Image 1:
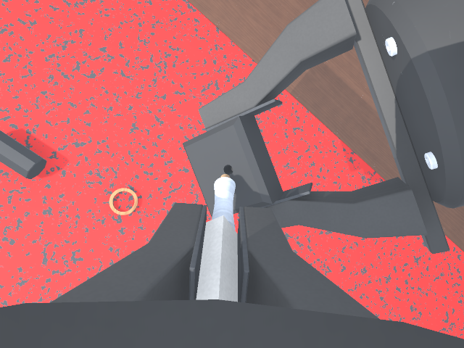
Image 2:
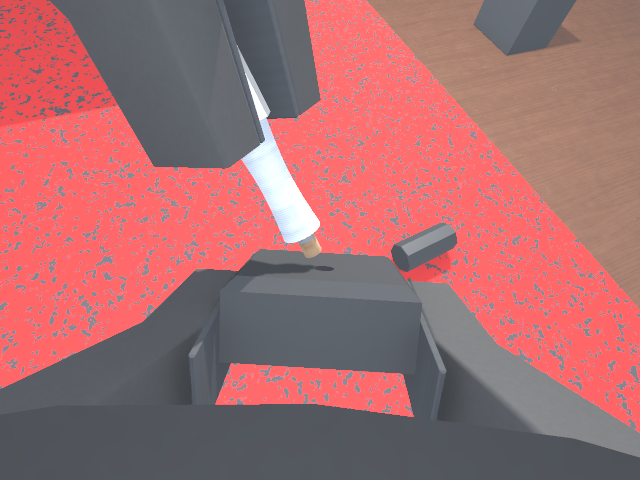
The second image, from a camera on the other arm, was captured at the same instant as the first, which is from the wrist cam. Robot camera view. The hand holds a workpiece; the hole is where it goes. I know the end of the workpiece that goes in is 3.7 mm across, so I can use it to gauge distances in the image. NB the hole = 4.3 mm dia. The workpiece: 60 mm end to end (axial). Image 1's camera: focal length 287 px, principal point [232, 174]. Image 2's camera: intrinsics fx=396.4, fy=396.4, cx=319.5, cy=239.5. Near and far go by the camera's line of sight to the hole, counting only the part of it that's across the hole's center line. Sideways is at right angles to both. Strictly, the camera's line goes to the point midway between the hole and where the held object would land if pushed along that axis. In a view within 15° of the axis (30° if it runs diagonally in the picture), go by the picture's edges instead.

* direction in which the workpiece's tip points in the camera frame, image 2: [0.42, 0.81, 0.40]
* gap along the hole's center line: 0.003 m
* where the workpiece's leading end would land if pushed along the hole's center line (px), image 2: [312, 266]
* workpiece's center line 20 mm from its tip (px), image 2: [267, 166]
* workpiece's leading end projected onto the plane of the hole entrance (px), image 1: [229, 175]
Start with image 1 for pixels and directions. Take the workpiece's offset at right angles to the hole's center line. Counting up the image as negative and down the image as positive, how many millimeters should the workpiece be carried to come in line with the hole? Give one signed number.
-2 mm
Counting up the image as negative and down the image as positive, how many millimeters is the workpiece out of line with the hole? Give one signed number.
+2 mm
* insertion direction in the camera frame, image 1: [0.48, -0.23, 0.85]
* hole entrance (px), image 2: [324, 268]
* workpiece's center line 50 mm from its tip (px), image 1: [218, 293]
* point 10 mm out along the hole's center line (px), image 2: [326, 220]
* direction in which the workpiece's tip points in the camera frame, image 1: [0.01, -0.55, 0.83]
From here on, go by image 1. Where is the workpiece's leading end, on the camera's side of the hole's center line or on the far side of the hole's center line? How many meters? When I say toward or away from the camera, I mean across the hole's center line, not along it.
far side, 0.001 m
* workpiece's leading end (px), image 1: [225, 177]
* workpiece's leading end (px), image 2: [313, 252]
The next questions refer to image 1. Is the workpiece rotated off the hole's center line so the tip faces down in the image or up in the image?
up
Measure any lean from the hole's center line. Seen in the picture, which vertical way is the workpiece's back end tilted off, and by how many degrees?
Down, 29°
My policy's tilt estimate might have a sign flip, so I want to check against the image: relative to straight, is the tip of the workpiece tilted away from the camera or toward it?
The tip is tilted away from the camera.
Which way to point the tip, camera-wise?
Toward the camera.
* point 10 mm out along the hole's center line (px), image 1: [215, 175]
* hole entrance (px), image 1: [228, 169]
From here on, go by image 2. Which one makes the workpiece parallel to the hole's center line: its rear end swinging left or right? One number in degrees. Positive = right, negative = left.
28
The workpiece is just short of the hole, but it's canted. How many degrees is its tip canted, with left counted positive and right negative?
-28°
